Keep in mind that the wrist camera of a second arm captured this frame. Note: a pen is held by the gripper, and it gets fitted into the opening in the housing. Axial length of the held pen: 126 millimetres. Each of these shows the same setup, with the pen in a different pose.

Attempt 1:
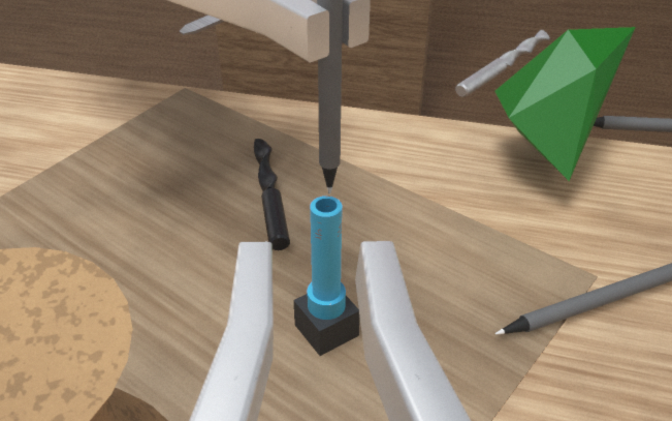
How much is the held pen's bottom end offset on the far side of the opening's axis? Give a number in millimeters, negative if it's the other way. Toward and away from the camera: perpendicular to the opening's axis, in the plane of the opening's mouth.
4.9
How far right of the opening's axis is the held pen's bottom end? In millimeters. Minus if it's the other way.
1.3
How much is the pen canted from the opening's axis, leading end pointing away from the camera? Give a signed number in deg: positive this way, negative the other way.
0

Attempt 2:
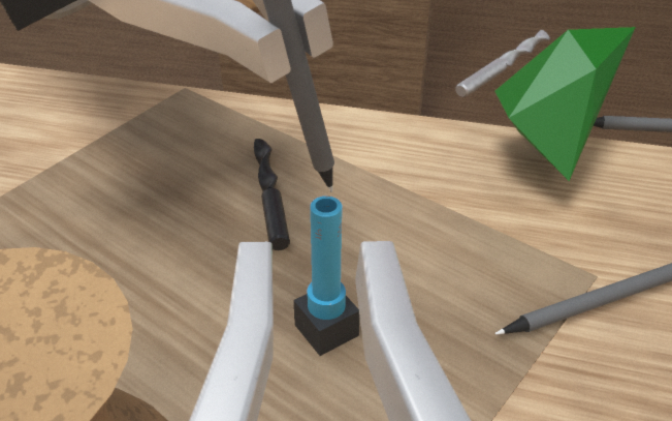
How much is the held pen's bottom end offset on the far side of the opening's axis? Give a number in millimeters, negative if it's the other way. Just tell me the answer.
0.5
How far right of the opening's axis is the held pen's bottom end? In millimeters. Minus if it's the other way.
2.0
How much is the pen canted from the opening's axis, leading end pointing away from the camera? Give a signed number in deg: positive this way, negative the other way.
8

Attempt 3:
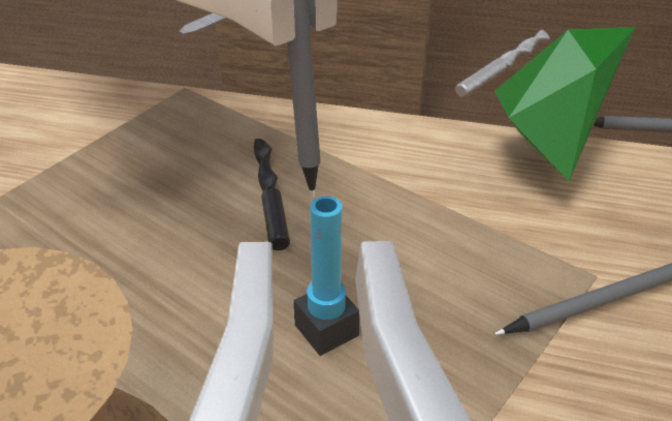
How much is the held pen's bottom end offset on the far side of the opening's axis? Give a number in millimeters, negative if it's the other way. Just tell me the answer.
-3.7
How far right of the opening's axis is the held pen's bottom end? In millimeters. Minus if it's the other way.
-4.7
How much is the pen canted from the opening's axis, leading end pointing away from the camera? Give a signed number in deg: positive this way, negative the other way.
-8

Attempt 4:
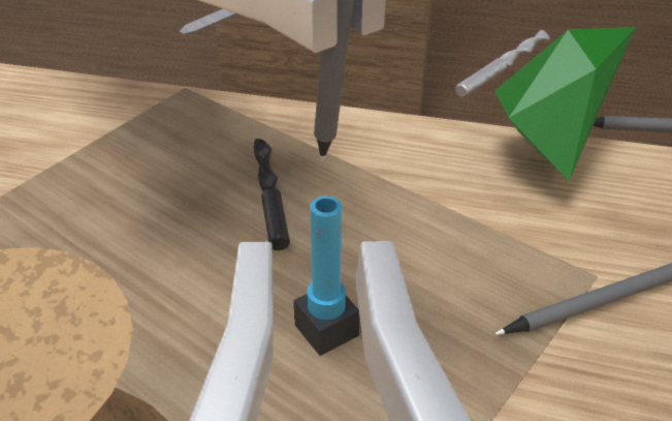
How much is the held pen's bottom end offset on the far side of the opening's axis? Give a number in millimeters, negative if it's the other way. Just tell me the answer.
1.1
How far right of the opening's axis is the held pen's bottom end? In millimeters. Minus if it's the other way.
-1.2
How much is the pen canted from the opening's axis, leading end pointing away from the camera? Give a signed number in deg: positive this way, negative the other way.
15

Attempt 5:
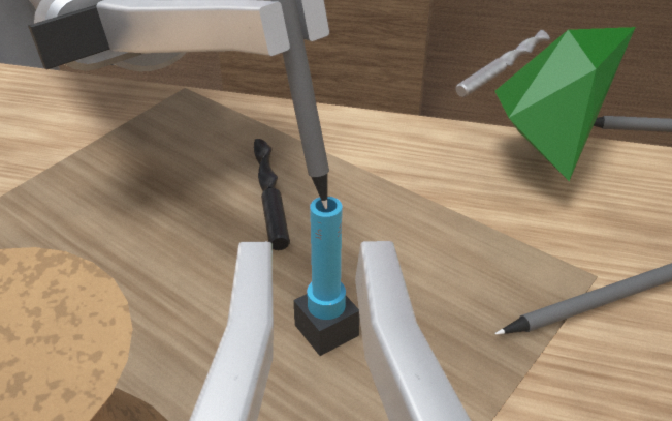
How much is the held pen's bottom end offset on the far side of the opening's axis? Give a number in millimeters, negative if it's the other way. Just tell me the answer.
-4.5
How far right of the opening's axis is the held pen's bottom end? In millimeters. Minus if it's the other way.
0.0
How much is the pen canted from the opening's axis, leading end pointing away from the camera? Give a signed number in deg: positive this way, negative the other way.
-15

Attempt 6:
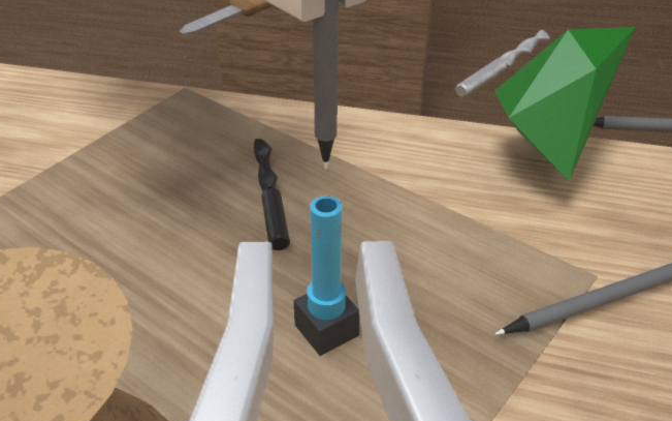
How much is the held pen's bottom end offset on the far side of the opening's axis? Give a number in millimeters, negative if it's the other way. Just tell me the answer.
0.0
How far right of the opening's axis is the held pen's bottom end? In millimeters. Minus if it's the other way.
0.0
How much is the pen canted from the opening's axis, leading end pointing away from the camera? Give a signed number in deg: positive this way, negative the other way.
0

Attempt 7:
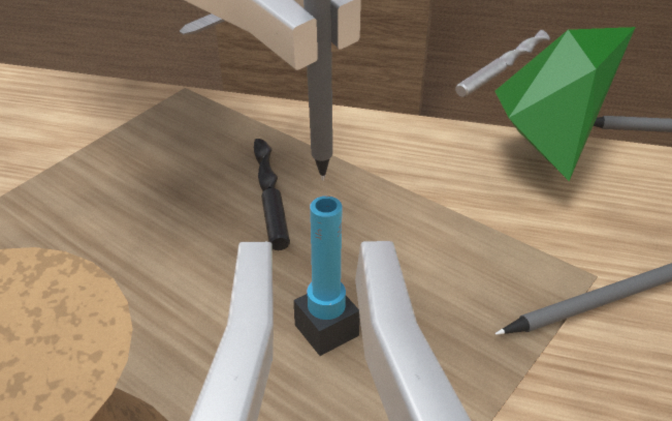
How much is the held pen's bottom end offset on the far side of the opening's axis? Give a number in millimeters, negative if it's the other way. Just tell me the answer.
4.5
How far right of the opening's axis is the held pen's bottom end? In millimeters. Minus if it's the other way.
-1.1
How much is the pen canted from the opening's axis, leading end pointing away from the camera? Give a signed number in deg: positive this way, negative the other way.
10

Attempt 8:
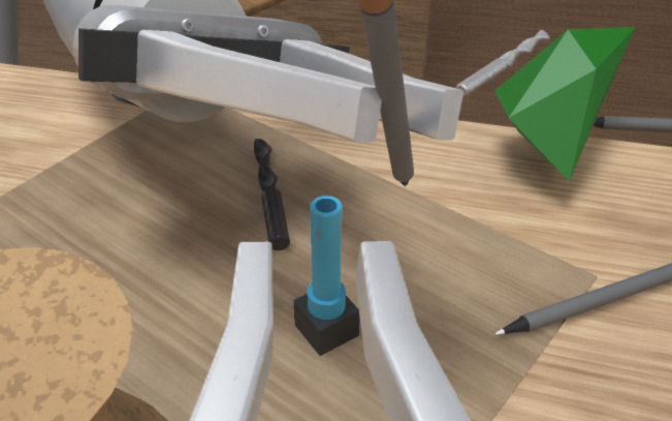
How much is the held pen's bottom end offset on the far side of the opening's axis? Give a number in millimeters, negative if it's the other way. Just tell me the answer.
10.6
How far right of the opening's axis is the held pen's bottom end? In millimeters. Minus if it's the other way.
28.3
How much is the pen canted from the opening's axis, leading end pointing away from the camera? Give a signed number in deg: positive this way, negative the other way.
31
